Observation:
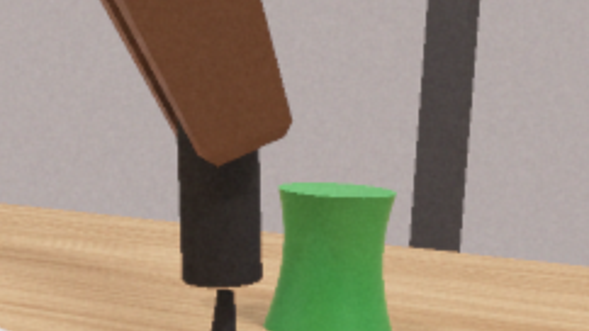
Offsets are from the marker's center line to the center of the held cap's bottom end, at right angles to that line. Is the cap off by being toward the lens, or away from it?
Toward the lens, 3 mm.
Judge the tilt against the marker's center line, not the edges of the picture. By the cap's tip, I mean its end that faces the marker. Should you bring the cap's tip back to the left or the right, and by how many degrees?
The left, 5°
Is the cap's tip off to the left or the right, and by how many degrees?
The right, 5°
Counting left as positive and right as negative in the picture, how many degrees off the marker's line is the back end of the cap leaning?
5°
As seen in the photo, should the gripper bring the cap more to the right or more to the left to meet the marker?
It should bring it more to the right.
